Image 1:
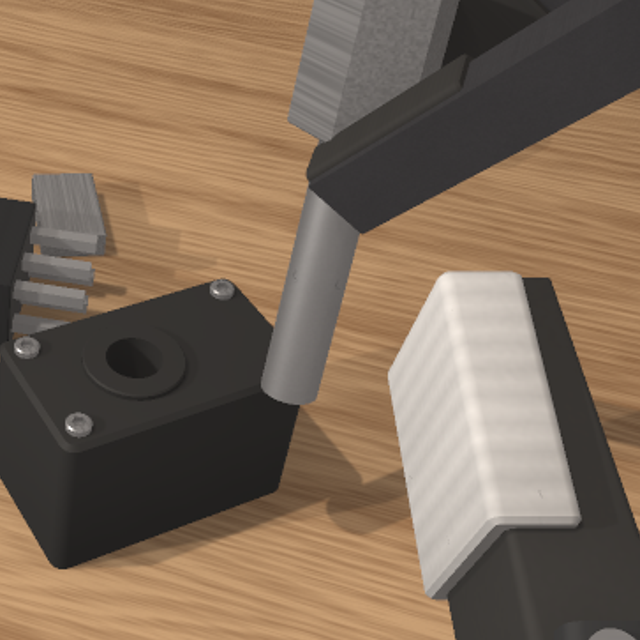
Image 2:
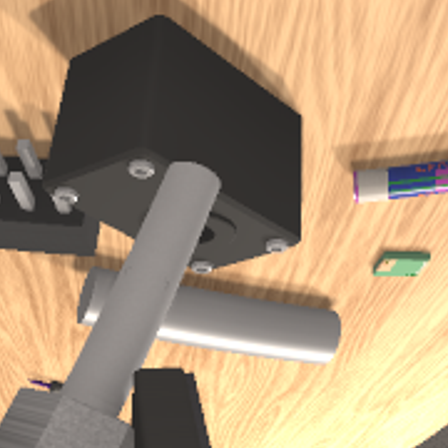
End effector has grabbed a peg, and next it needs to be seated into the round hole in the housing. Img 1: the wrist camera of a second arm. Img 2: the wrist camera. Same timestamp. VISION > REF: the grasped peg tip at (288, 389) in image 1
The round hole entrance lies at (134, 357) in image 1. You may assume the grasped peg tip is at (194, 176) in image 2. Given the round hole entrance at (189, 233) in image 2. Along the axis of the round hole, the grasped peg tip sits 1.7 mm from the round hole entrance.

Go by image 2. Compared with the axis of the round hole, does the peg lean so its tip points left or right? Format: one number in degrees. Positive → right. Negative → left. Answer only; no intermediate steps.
15

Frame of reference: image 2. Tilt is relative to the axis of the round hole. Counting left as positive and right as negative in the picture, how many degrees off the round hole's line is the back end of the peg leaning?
15°

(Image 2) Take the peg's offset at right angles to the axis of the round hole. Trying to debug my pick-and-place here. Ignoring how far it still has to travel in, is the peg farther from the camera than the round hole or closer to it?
Closer
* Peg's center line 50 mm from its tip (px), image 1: (342, 176)
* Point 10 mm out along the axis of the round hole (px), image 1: (139, 324)
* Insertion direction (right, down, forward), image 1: [-0.04, 0.76, 0.65]
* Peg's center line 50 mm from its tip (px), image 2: (103, 374)
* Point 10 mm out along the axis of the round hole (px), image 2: (185, 268)
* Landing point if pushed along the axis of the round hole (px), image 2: (195, 170)
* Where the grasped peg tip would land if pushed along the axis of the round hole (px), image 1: (287, 395)
